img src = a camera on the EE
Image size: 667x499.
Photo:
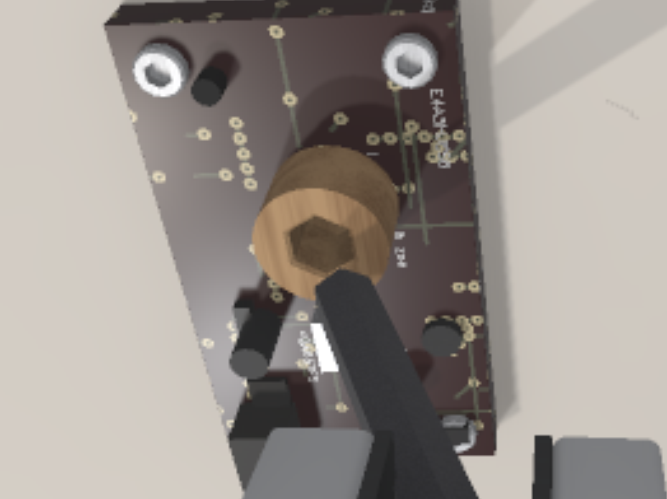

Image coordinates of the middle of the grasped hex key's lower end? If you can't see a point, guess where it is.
(342, 293)

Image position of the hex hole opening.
(320, 247)

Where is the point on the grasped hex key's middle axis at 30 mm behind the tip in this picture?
(408, 443)

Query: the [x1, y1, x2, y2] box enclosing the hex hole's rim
[288, 219, 353, 274]

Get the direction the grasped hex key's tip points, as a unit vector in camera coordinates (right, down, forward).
[-0.35, -0.48, 0.81]

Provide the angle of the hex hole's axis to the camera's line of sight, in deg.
36°

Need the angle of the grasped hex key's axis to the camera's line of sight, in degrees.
31°

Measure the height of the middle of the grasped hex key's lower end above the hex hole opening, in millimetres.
3 mm

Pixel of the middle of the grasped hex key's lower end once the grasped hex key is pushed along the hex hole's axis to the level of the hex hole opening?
(347, 277)

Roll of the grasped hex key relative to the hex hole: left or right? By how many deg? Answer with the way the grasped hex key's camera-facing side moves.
right, 4°

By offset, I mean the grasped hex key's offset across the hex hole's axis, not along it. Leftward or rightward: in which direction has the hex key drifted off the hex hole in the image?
Rightward

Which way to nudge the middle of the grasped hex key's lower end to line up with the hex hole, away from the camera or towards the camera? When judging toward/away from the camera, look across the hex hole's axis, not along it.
towards

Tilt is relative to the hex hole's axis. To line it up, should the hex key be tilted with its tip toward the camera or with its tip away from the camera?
Tilt it 13° with its tip toward the camera.
